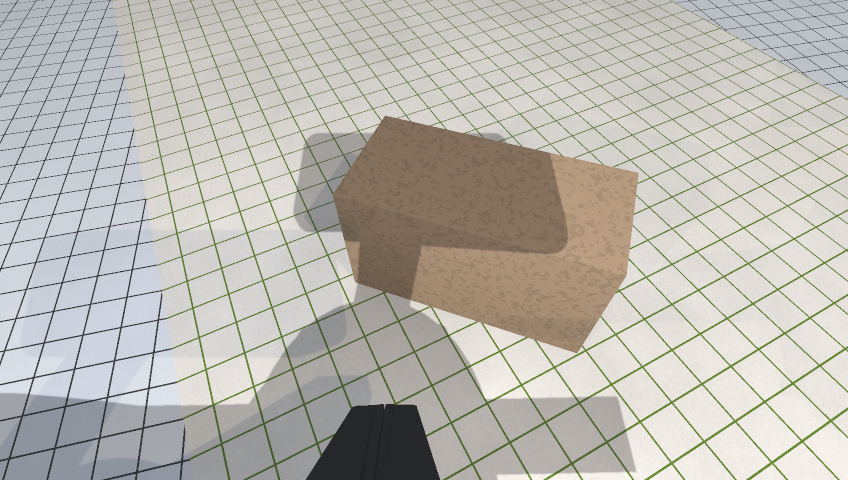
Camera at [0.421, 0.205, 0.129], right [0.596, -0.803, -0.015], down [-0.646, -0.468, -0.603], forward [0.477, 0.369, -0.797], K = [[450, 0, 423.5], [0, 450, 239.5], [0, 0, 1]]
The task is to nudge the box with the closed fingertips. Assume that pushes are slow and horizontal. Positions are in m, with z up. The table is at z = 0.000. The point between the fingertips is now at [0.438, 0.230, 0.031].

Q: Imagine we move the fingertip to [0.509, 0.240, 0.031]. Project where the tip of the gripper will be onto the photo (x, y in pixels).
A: [510, 193]

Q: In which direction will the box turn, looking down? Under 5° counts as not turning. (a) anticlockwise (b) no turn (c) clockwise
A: a
